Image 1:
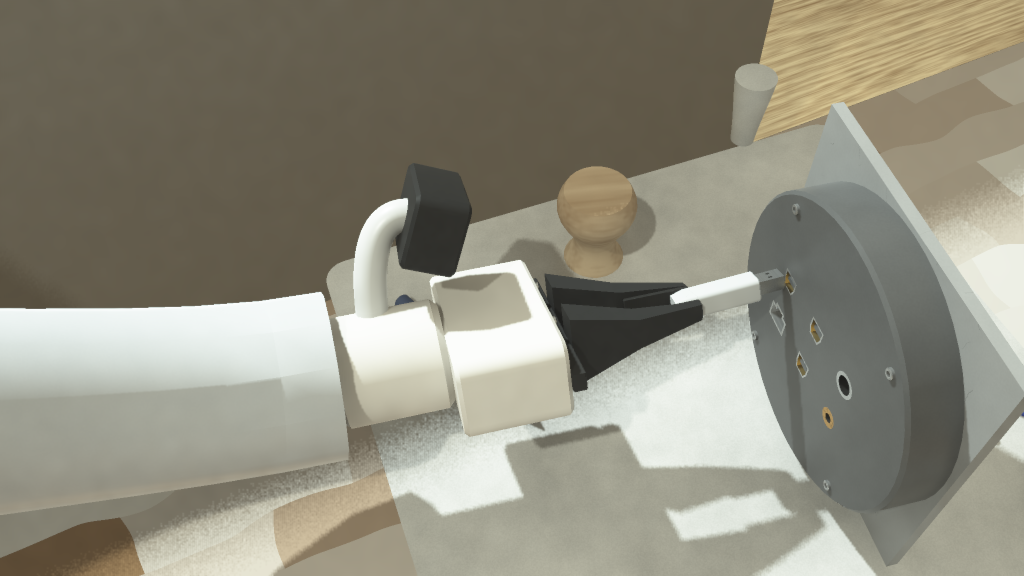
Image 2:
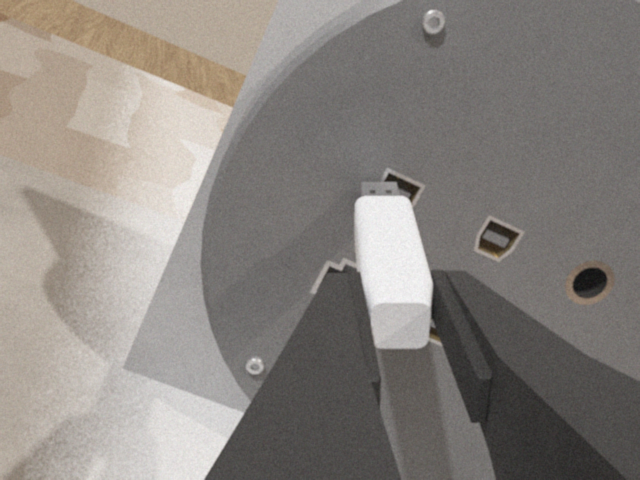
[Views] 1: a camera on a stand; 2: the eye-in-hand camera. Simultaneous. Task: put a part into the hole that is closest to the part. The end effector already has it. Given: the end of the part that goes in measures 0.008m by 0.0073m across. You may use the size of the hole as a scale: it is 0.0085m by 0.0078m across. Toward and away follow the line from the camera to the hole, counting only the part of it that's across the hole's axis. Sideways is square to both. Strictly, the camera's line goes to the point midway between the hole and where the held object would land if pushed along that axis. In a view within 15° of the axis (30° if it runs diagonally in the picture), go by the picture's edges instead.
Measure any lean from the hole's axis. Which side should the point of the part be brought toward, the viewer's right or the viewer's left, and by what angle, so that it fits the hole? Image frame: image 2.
The viewer's left, 4°
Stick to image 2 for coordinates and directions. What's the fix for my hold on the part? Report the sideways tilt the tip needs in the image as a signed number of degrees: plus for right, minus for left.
-4°
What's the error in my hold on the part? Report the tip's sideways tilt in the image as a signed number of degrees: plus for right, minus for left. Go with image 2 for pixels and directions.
4°
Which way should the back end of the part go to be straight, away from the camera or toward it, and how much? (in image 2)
Toward the camera, 4 degrees.
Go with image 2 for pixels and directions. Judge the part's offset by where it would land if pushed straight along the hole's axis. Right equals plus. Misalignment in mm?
-4.2 mm
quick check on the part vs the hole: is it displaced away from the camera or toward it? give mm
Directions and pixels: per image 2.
toward the camera, 1.9 mm
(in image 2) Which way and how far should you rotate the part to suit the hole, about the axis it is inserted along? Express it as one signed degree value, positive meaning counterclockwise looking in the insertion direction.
-26°
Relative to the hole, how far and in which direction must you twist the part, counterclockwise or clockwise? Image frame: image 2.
Twist it 26° clockwise.
